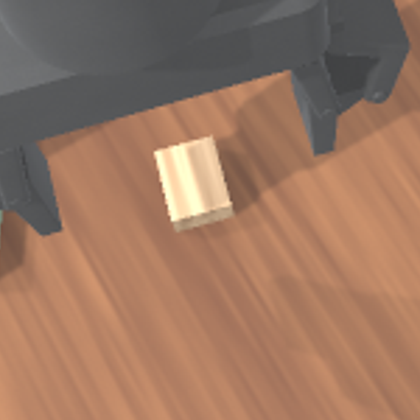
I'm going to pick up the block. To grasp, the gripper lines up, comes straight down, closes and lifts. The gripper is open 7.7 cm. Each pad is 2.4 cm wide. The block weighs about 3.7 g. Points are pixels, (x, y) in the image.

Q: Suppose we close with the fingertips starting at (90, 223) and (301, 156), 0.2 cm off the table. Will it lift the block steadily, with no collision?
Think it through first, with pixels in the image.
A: Way in: clear.
The fingers overlap it by 0.9 cm from their tips.
Width at the pads: 2.0 cm
Once gripped, the pads press on it head-on.
Weight: about 3.7 g
Center of mass: (194, 183), 0.1 cm horizontally from the middle of where it's gripped
The pads can hold that.
Answer: Yes.
